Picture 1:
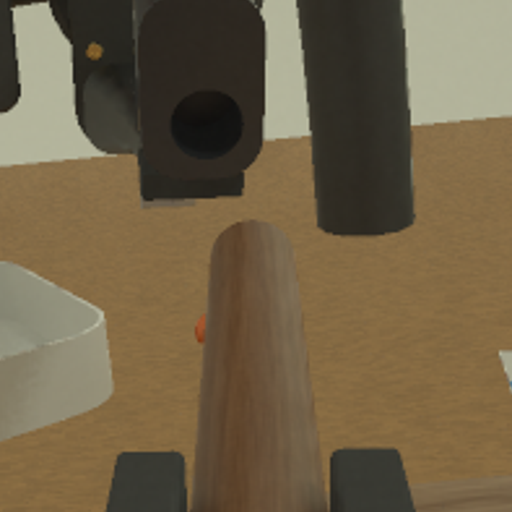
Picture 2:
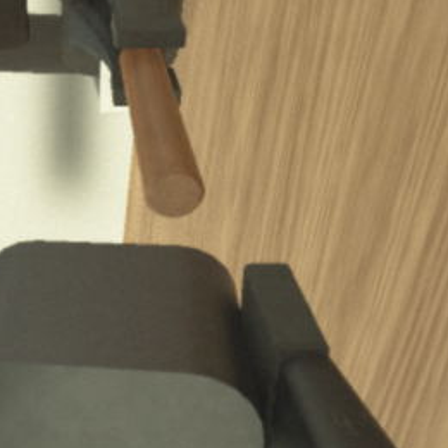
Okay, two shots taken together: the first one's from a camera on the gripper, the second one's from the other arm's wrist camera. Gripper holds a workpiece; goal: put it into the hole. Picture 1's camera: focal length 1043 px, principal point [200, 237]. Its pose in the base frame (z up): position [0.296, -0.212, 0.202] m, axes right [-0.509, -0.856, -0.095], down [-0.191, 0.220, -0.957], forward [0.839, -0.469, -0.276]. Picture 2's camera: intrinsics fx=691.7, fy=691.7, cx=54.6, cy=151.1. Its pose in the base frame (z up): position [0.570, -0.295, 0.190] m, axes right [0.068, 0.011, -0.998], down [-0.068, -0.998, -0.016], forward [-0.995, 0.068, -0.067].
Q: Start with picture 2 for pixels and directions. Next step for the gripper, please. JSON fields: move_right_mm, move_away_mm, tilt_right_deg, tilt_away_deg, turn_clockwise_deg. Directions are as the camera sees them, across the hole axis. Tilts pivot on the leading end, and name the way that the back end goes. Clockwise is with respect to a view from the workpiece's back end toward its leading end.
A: {"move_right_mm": -3.8, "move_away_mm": -2.8, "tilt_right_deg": 6, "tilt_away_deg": 7, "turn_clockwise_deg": 0}
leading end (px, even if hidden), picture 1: [252, 257]
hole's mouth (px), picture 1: [207, 125]
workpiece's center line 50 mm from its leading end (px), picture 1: [256, 424]
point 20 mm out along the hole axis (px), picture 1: [217, 165]
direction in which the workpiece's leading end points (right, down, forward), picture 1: [0.04, -0.34, 0.94]
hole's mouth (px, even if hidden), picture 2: [156, 319]
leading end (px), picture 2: [174, 195]
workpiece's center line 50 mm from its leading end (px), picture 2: [150, 96]
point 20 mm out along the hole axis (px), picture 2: [156, 250]
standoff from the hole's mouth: 47.5 mm
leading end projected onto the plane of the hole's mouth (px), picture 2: [182, 336]
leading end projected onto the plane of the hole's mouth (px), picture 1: [220, 143]
